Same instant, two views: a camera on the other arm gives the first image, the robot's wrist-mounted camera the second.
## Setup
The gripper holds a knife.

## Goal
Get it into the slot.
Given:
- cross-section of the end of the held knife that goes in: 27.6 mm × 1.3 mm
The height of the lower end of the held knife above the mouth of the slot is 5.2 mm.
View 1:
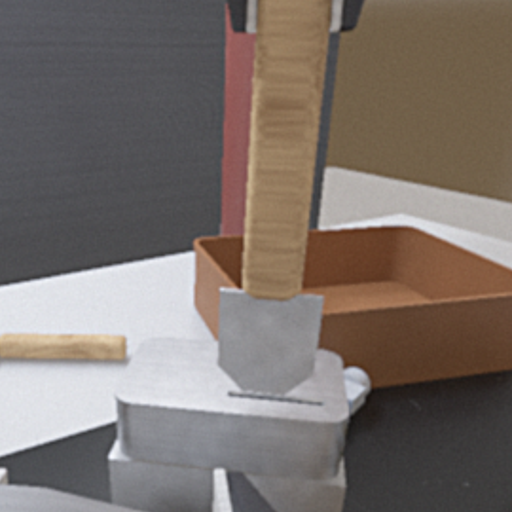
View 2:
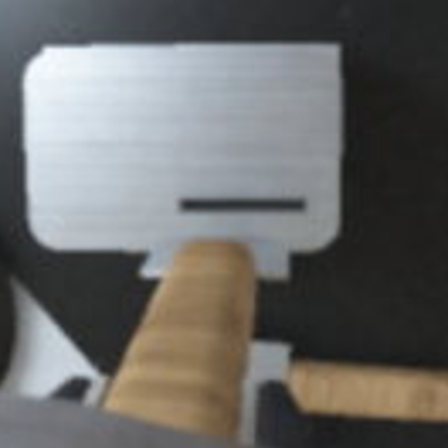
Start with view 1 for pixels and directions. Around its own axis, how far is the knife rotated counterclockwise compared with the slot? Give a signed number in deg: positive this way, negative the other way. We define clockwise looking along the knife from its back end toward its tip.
-1
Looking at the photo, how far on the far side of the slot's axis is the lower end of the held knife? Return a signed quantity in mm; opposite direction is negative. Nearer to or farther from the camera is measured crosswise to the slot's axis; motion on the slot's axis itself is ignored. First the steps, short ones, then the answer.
Tip at (262, 392), slot at (275, 398)
Gap along the axis ≈ 5.2 mm
Pushed straight in, it lands at (261, 407)
Its miss has a component of 10.4 px closer to the camera
Scale that way ≈ 1.77 px/mm
Offset = 10.4 / 1.77 = 5.9 mm
So: -5.9
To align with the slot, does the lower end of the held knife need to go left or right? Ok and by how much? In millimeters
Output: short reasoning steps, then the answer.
Tip at (262, 392), slot at (275, 398)
Gap along the axis ≈ 5.2 mm
Pushed straight in, it lands at (261, 407)
Its miss has a component of 12.8 px left
Scale that way ≈ 3.32 px/mm
Offset = 12.8 / 3.32 = 3.9 mm
So: 3.9 mm right
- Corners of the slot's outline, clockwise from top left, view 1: (229, 391), (322, 400), (322, 404), (229, 395)
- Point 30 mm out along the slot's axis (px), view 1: (283, 309)
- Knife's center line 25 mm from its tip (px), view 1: (269, 316)
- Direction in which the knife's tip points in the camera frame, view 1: [0.00, 0.88, 0.47]
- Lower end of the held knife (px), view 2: (225, 235)
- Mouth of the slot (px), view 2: (243, 205)
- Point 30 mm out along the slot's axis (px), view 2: (236, 232)
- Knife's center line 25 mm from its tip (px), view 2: (217, 264)
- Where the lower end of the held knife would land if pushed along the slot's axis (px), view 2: (226, 231)
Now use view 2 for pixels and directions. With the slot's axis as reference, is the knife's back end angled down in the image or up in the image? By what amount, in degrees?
1 degree down
